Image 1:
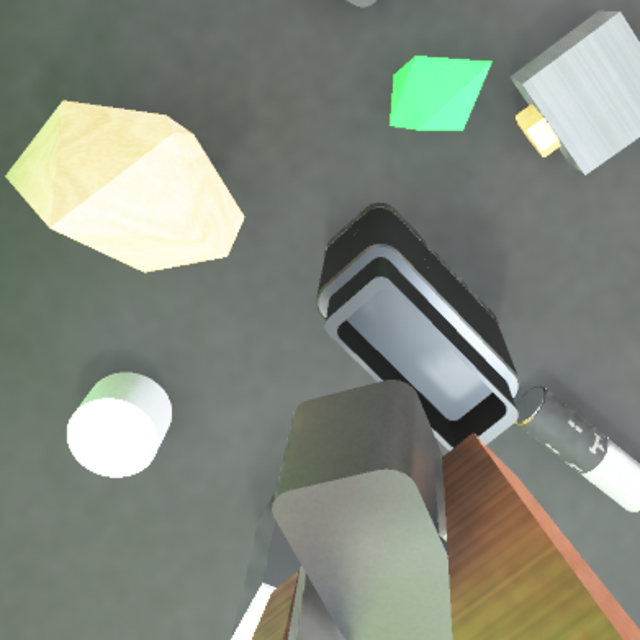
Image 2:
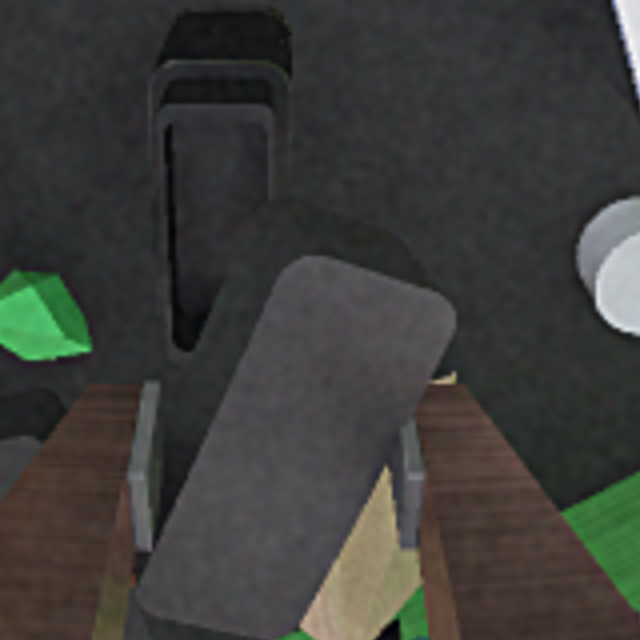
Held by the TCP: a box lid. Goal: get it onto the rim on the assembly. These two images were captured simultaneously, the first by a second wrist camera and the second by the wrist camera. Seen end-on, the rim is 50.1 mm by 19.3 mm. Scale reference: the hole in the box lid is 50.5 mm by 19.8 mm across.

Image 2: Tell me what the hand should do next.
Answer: Swing the box lid's tail end 9° to the left and 6° further from the camera, pivoting on its leading end. Turn it 23° anticlockwise, as seen from its tail end. Shift the box lid 9 mm to the left and 1 mm nearer to the camera. Then push it straight on.
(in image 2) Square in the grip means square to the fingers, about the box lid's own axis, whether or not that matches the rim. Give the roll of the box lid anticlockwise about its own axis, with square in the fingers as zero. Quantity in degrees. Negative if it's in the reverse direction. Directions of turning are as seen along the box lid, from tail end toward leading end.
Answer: -23
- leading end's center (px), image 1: [397, 498]
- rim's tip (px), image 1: [423, 371]
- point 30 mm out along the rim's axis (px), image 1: [432, 442]
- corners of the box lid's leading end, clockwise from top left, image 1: [285, 404], [409, 373], [495, 581], [387, 602]
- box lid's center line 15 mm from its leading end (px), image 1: [394, 567]
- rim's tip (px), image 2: [217, 242]
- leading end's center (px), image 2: [264, 387]
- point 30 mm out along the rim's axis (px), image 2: [207, 333]
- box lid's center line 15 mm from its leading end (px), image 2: [282, 443]
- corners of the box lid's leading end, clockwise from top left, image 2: [263, 187], [417, 240], [265, 554], [120, 517]
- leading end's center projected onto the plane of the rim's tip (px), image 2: [267, 251]
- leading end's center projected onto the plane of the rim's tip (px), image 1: [392, 389]
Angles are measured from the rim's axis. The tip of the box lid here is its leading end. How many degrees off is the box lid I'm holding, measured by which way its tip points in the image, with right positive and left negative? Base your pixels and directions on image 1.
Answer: 4°
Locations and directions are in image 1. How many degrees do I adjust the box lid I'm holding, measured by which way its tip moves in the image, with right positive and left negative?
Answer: -4°
